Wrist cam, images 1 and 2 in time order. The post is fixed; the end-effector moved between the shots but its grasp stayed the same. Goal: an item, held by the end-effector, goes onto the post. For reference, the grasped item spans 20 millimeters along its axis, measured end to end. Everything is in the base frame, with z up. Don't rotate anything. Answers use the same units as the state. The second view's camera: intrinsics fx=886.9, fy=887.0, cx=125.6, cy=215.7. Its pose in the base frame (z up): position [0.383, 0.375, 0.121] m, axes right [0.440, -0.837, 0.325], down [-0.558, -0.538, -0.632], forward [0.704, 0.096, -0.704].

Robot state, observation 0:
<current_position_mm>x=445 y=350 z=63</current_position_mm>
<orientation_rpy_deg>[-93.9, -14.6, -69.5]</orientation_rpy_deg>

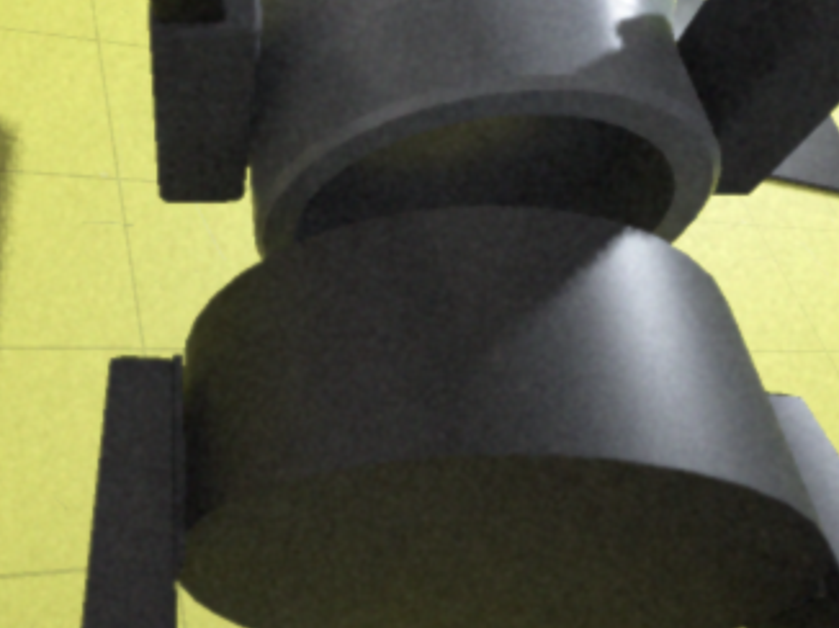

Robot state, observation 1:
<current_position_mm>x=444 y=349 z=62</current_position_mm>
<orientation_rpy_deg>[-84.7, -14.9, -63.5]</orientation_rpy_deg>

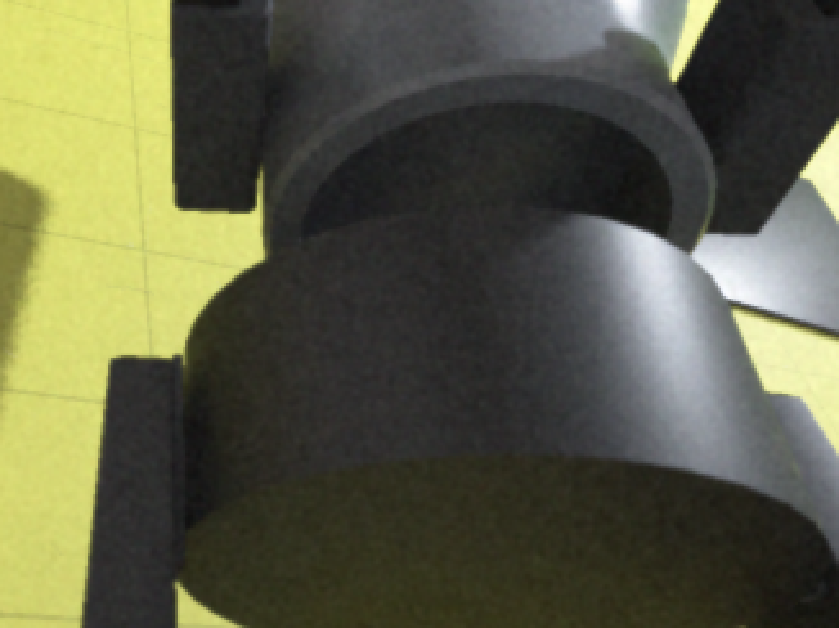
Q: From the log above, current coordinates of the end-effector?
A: x=444 y=349 z=62
